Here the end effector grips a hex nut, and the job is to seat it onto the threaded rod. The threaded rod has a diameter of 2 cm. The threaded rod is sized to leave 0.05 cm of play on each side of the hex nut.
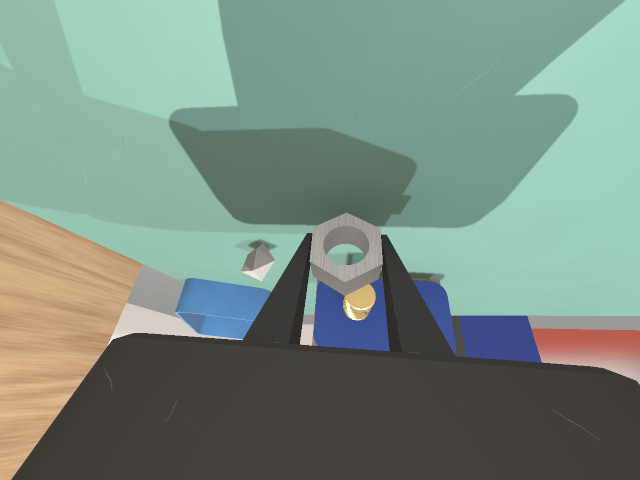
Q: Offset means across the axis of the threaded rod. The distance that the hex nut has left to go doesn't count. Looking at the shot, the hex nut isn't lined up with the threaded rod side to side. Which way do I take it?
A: Right
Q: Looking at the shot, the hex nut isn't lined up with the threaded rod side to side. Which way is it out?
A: Left
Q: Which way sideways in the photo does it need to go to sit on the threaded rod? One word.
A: right
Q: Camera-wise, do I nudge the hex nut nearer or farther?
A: nearer
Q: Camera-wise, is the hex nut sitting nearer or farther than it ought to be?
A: farther
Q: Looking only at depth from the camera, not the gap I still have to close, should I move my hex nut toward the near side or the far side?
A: Toward the near side.
